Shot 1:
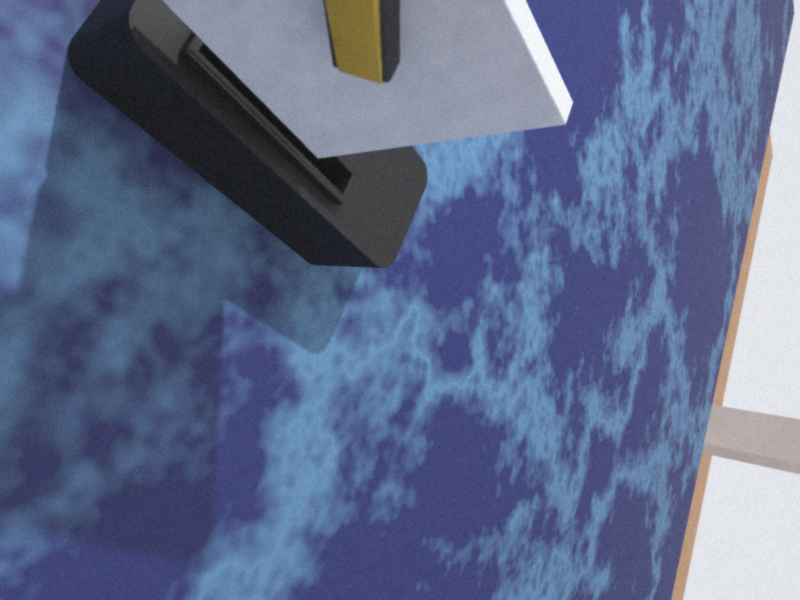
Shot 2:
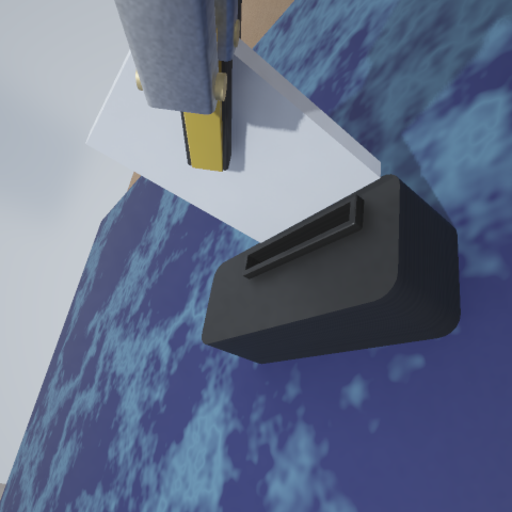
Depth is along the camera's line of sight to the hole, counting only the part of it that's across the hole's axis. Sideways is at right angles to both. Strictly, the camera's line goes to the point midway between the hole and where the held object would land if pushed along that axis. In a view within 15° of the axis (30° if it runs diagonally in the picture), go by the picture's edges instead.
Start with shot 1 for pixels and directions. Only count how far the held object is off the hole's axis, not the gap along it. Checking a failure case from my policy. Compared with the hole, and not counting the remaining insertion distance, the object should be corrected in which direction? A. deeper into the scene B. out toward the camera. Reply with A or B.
A

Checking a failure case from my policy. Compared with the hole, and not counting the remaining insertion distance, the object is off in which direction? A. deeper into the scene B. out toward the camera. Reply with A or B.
B

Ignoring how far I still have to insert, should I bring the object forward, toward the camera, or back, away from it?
I should bring it back.

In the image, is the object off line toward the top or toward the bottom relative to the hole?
Toward the top
